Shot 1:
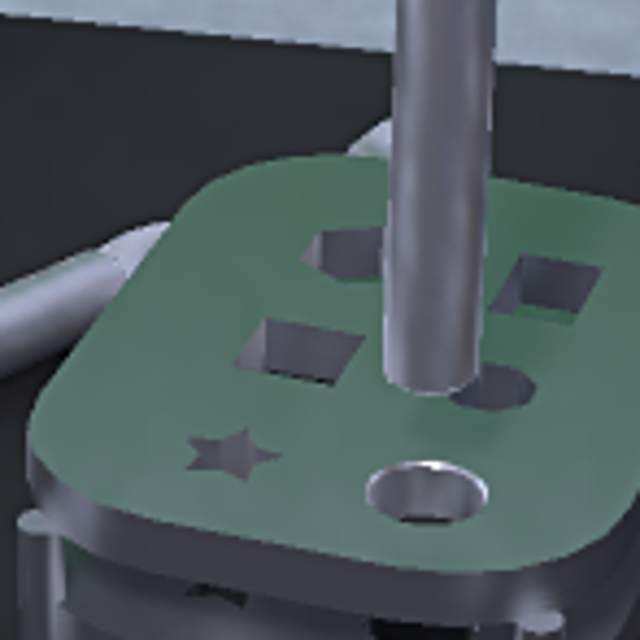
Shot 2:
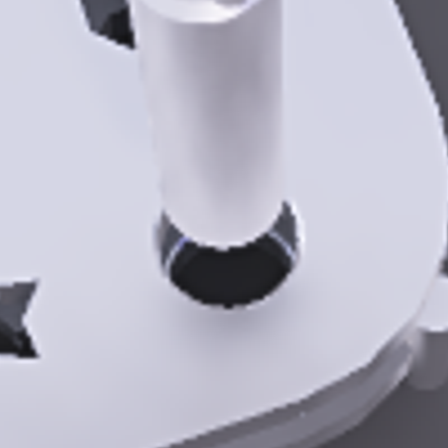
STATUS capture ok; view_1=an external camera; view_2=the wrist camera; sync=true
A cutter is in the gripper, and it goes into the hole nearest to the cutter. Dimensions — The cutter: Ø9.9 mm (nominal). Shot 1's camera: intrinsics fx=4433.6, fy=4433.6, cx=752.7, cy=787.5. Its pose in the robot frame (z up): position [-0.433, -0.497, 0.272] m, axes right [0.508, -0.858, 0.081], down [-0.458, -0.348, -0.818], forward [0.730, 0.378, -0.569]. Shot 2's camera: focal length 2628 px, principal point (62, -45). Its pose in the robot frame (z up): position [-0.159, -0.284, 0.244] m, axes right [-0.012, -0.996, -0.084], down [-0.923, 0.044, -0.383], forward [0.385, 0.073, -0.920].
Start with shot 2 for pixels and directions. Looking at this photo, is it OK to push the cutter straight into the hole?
Yes. It's lined up and straight, so slide it straight in.
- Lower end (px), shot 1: (430, 376)
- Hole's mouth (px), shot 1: (426, 492)
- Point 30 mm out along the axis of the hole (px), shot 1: (438, 239)
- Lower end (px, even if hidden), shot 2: (223, 191)
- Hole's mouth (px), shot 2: (227, 237)
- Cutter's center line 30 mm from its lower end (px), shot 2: (211, 61)
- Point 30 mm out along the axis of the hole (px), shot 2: (216, 123)
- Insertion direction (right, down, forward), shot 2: [0.08, 0.38, 0.92]
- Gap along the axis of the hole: 14 mm
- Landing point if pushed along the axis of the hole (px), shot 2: (228, 242)
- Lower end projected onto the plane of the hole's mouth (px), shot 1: (424, 494)
